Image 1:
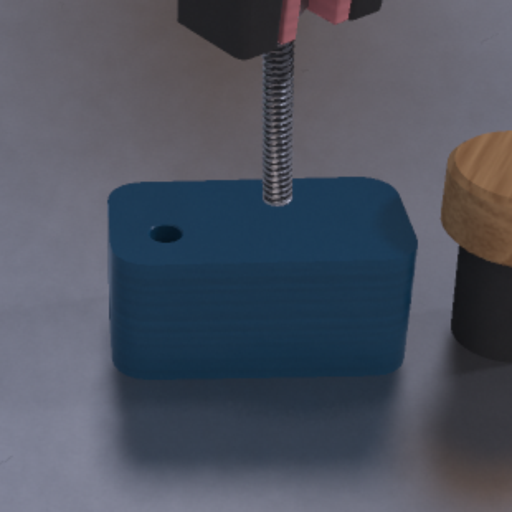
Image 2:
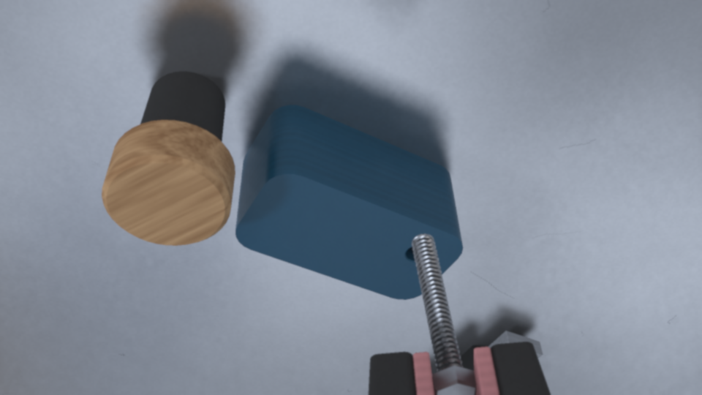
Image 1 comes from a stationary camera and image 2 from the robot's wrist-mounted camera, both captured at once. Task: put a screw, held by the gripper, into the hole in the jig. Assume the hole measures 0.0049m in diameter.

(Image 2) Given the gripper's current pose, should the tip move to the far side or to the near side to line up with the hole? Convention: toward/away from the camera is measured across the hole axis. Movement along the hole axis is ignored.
far side
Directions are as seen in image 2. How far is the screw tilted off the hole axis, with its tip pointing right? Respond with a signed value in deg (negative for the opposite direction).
-3.6
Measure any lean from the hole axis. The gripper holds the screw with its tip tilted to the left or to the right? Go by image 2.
The tip is tilted to the left.
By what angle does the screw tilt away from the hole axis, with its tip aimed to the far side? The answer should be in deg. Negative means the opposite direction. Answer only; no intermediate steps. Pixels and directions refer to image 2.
0.0
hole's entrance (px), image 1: x=165, y=232
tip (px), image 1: x=277, y=198
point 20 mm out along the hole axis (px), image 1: x=167, y=116
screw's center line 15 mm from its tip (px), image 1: x=277, y=100
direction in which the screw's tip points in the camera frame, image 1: [0.10, 0.84, 0.53]
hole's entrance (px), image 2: x=417, y=254
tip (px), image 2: x=422, y=240
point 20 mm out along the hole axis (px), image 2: x=426, y=332
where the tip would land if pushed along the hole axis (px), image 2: x=414, y=172
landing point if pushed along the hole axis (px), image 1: x=270, y=306
